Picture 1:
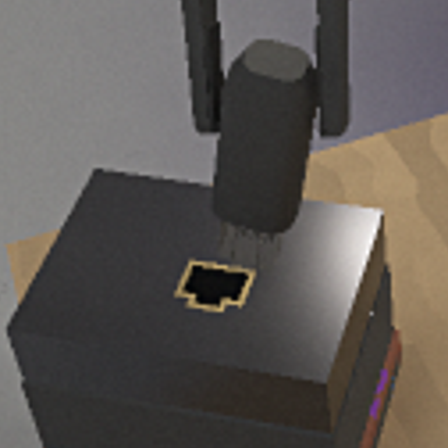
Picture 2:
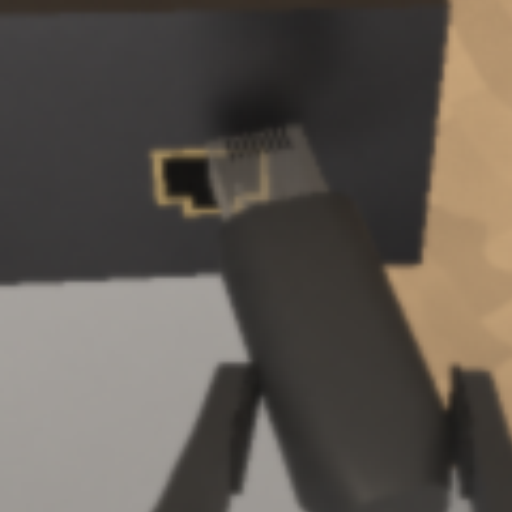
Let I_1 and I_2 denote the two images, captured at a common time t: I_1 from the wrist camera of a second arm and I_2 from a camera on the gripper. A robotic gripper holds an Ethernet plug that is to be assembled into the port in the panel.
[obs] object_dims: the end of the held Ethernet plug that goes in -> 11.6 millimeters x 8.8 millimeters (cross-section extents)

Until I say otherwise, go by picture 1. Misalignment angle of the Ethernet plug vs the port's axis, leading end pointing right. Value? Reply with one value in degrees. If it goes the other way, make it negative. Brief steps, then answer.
Leading end at (249, 252)
50 mm back along its center line: (273, 77)
If it were straight, that would be at (219, 67)
The difference has a component of 51.2 px right
At about 5.58 px/mm, that's 51.2 / 5.58 = 9.2 mm
Its rear end leans asin(9.2 / 50) = 11° that way, so its leading end points left
So: -11
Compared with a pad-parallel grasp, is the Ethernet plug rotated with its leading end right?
No
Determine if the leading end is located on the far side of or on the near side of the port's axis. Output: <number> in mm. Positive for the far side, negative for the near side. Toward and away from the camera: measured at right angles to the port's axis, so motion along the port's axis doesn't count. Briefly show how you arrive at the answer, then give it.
Picture 1: leading end at (249, 252), port at (215, 282)
Picture 2: leading end at (254, 152), port at (211, 175)
Let g be the gap along the axis, d the offset away from picture 1's camera, and s the offset to the right in picture 1
s ≈ 7.8 mm
In picture 1 it looks 4.5 mm out along the axis: 0.66 g + 0.75 d - 0.02 s = 4.5
In picture 2 it looks -2.8 mm out along the axis: 0.69 g - 0.64 d - 0.32 s = -2.8
Solving: g = 2.9 mm, d = 3.6 mm
So: 3.6
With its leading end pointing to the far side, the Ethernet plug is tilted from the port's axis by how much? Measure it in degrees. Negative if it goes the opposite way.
5
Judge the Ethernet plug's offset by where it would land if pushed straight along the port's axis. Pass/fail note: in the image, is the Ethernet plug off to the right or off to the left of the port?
Off to the right
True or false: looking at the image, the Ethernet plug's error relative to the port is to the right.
True
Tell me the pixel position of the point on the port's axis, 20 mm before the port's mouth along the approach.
(202, 215)
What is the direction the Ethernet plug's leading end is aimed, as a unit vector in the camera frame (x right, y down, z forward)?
[-0.18, 0.73, 0.66]
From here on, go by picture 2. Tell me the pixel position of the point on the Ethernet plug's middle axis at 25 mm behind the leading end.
(311, 299)
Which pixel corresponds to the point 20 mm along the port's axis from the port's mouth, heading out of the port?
(217, 293)
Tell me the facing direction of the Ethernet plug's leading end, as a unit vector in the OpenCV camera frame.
[-0.33, -0.73, 0.60]
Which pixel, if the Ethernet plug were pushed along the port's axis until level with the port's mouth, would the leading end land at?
(253, 135)
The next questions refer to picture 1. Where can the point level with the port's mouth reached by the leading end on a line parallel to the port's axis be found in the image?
(251, 262)
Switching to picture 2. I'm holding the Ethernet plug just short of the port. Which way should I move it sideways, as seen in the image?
Left.
